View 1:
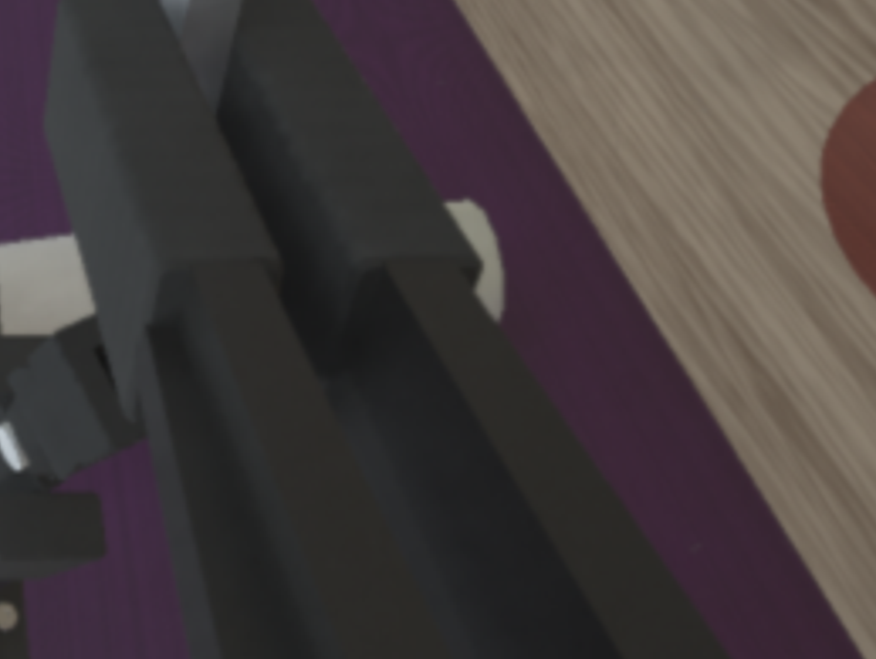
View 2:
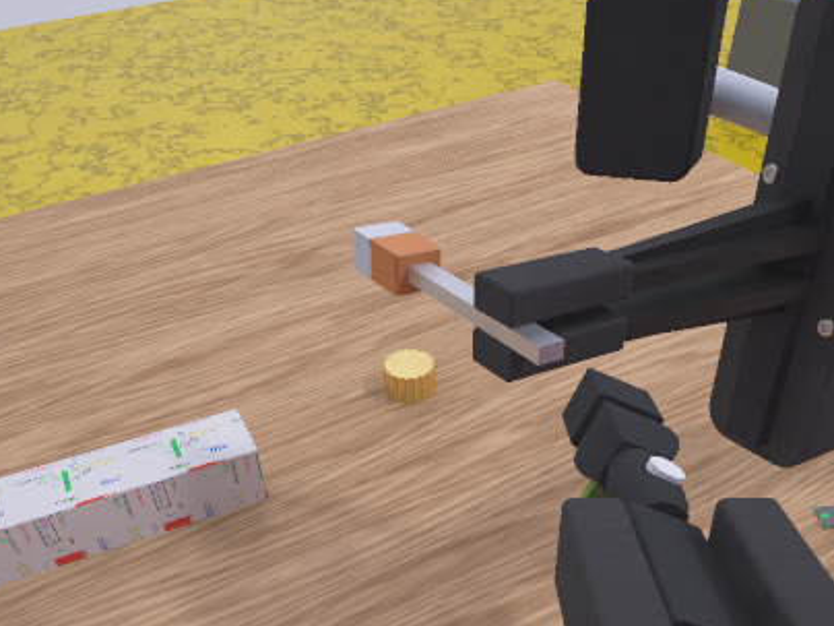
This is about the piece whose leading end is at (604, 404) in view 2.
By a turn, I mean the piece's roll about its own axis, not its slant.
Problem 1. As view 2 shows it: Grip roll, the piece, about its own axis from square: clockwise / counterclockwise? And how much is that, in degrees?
clockwise, 23 deg

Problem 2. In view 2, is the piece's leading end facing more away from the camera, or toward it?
away
